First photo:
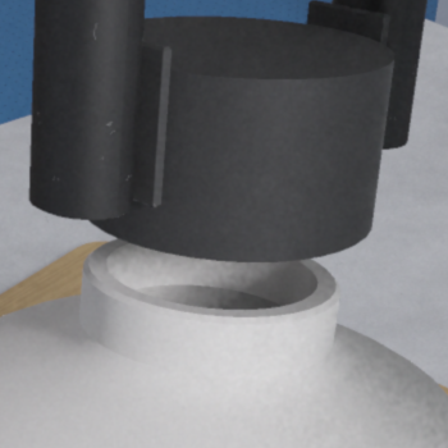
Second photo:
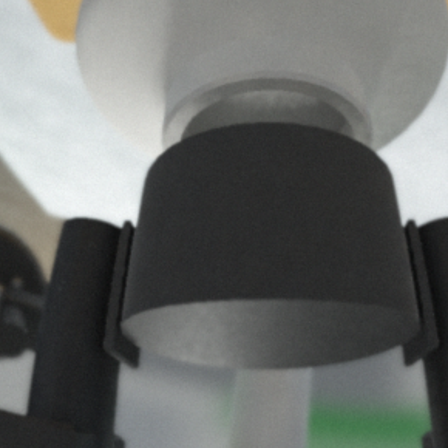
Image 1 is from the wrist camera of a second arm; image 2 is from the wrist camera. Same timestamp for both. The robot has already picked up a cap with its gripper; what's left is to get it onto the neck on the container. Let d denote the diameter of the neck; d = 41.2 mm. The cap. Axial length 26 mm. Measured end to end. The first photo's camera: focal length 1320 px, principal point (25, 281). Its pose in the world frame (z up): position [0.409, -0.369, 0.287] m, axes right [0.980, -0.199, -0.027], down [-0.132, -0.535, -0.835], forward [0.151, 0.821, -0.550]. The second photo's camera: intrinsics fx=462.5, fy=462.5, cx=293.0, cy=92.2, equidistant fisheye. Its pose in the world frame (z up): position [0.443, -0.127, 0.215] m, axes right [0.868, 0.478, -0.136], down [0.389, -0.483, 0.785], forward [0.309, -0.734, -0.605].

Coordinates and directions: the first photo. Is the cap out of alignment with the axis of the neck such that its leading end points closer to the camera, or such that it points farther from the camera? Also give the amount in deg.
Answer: 1° farther

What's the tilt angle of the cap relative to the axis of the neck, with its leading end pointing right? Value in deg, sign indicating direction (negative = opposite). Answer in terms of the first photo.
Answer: 1

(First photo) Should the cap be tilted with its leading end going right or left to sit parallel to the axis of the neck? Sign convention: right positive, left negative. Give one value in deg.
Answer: -1

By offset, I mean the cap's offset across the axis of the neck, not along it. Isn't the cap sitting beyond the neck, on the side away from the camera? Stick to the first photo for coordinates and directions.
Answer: No

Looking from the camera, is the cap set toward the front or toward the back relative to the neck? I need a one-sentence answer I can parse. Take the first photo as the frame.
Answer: It is set toward the front.
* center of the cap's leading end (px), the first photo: (223, 211)
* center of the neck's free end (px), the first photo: (211, 270)
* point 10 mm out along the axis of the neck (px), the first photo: (217, 211)
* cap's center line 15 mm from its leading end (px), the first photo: (232, 118)
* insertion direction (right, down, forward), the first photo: [-0.05, 0.93, 0.35]
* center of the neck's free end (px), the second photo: (267, 152)
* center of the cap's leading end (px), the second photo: (269, 202)
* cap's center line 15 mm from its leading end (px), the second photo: (269, 279)
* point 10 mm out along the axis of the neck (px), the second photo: (269, 196)
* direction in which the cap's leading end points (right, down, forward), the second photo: [-0.04, -0.71, 0.70]
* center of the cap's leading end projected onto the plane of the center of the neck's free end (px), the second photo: (267, 156)
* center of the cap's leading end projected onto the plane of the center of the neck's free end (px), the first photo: (216, 273)
